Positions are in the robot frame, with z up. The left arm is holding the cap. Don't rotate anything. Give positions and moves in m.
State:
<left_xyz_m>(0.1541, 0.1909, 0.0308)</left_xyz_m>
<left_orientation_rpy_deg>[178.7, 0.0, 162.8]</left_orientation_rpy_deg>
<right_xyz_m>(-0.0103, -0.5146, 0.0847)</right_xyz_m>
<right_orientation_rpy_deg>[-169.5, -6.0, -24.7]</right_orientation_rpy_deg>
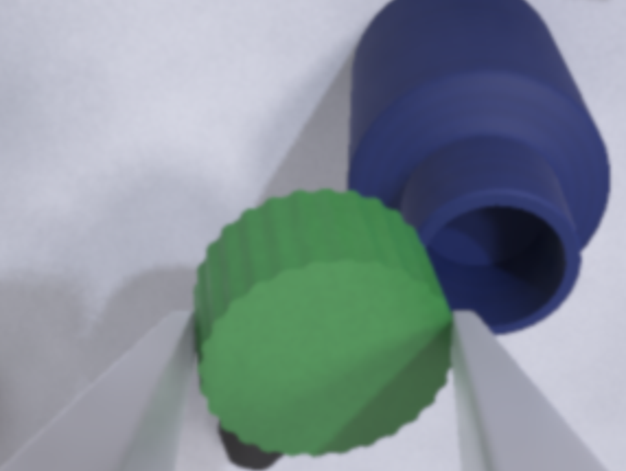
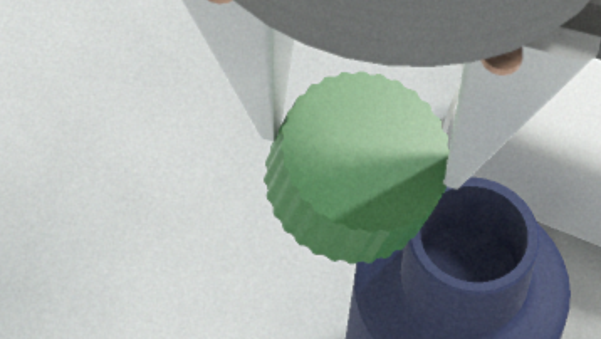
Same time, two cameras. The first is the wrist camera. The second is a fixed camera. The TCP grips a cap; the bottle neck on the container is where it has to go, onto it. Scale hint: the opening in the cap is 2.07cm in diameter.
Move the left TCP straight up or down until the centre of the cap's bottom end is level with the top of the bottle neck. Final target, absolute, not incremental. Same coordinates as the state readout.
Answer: (0.1541, 0.1909, 0.0265)
